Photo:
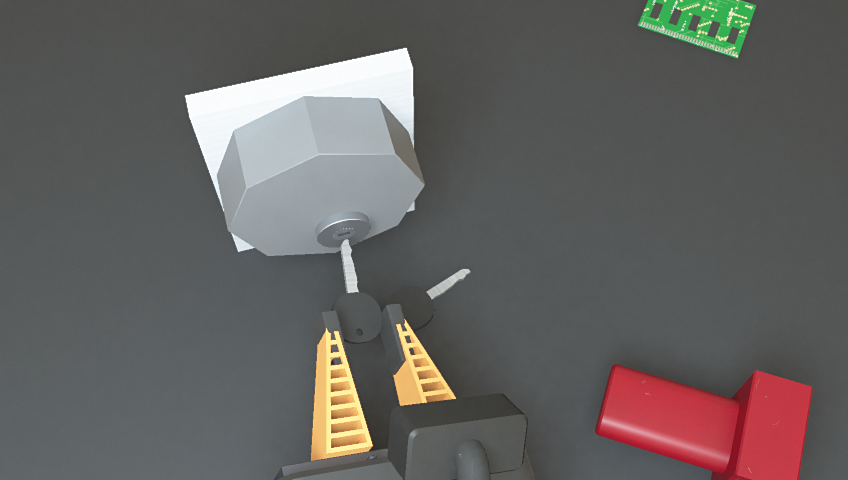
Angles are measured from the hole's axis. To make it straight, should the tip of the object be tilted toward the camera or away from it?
The tip should be tilted 10° away from the camera.

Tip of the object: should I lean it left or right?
Left.

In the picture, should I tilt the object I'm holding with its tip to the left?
Yes

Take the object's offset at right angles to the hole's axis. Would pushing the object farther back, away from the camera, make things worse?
No
